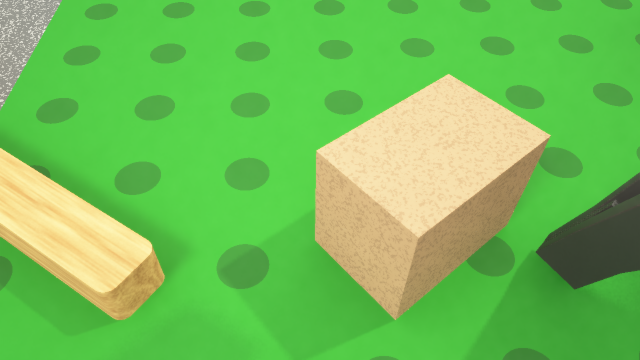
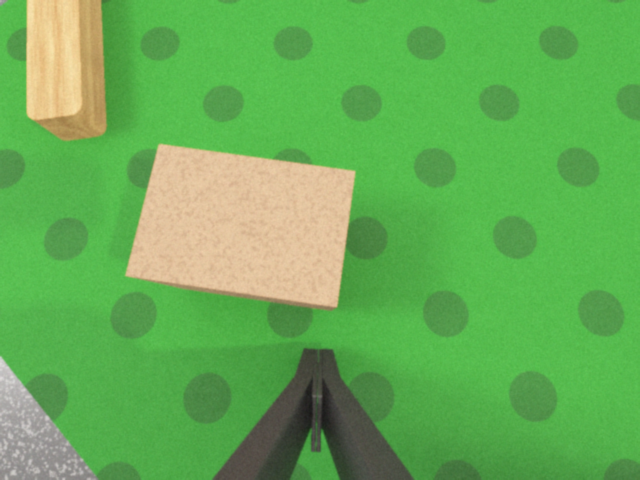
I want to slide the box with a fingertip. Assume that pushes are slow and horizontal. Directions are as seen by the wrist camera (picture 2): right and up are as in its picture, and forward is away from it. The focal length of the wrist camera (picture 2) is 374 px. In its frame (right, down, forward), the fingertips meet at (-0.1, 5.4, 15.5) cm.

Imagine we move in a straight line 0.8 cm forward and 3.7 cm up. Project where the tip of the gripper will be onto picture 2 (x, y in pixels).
(317, 279)

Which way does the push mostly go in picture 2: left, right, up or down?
up

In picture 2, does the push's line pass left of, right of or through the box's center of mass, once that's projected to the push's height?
Right of it

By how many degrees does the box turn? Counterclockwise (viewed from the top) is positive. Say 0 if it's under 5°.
24

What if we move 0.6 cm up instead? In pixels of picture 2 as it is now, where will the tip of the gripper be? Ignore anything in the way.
(317, 357)

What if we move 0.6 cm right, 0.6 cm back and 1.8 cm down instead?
(331, 420)

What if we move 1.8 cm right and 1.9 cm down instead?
(362, 416)
